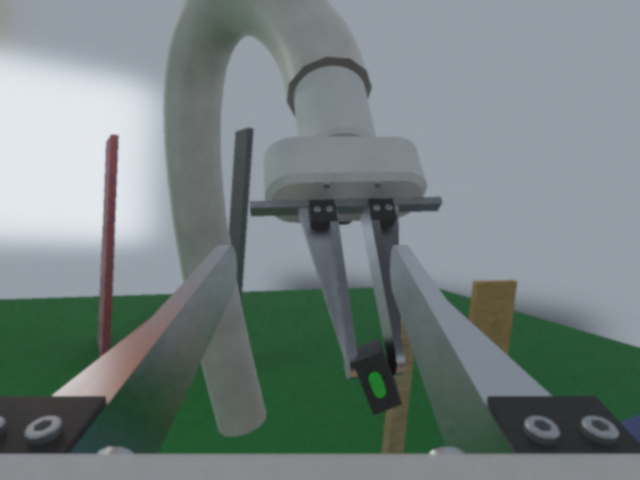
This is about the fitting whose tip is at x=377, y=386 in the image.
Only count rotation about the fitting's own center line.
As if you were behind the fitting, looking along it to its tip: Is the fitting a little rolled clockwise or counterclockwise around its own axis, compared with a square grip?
Clockwise
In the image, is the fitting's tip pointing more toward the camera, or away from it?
Toward
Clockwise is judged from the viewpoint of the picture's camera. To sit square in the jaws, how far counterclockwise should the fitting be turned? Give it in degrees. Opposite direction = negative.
-18.9
